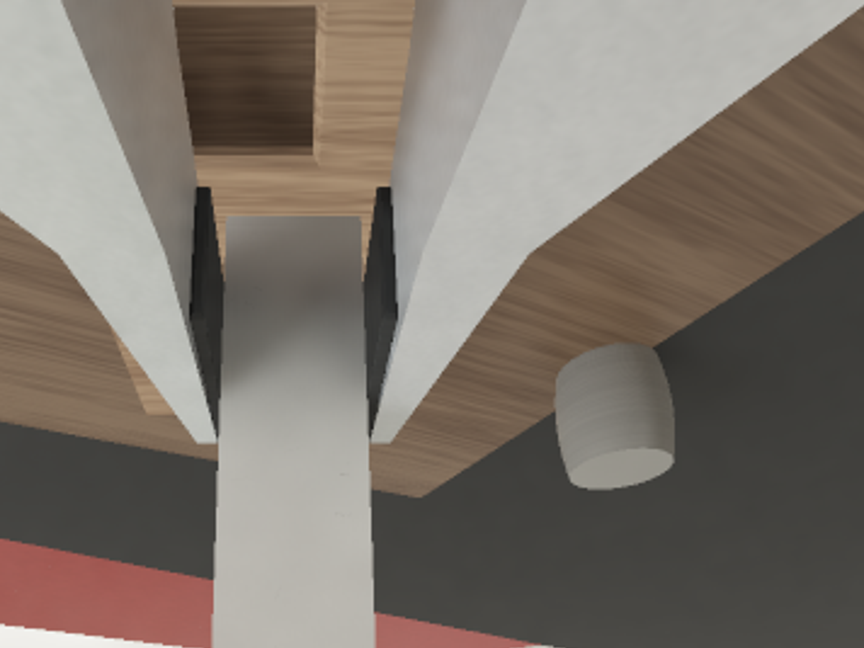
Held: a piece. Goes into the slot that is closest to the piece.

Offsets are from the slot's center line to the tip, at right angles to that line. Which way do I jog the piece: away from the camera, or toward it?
toward

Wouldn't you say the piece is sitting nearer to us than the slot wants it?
No

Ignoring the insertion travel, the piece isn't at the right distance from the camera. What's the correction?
Bring it closer to the camera.

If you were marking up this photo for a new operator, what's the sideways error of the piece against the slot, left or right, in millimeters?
Right, 8.9 mm
